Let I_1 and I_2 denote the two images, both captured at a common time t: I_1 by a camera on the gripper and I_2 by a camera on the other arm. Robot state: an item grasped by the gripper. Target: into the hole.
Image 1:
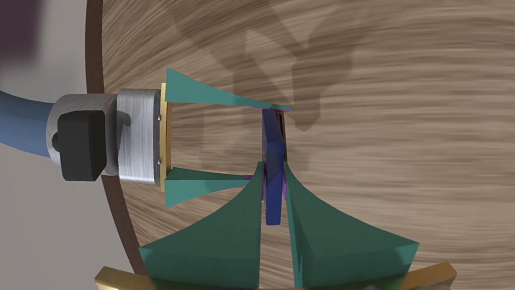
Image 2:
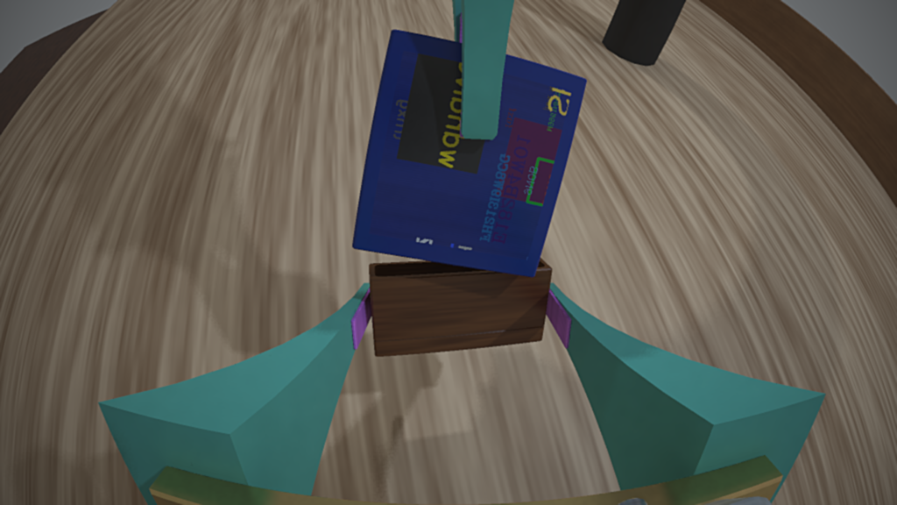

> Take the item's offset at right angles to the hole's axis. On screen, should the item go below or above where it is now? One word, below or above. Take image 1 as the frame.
below
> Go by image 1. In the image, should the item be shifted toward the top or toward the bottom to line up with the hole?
Toward the bottom
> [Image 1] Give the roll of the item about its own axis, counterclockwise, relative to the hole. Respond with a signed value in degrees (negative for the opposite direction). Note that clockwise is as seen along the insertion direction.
-5
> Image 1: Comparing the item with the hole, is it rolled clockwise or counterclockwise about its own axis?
clockwise
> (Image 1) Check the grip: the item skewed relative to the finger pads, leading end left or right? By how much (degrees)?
3° left
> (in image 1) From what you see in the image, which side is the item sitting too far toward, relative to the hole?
The left
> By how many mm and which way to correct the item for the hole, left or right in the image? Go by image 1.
8.6 mm right
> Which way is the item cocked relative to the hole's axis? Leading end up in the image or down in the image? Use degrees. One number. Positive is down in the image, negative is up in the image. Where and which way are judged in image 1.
-11
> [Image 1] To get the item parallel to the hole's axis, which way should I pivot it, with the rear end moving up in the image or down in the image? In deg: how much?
11° up
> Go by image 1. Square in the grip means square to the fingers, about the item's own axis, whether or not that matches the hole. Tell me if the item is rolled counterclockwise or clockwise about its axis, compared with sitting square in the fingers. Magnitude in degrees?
0°
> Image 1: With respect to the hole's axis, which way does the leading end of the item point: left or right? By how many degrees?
1° left
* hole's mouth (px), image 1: [278, 148]
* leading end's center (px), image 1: [267, 143]
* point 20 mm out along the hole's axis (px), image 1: [281, 156]
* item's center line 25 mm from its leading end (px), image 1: [270, 159]
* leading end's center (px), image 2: [445, 258]
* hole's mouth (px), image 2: [461, 266]
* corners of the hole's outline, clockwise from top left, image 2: [374, 264], [535, 256], [546, 266], [374, 277]
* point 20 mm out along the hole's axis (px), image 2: [463, 202]
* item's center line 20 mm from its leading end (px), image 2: [461, 189]
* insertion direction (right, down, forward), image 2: [-0.02, 0.93, 0.36]
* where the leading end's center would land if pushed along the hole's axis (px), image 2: [445, 278]
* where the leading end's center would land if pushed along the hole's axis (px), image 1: [267, 141]
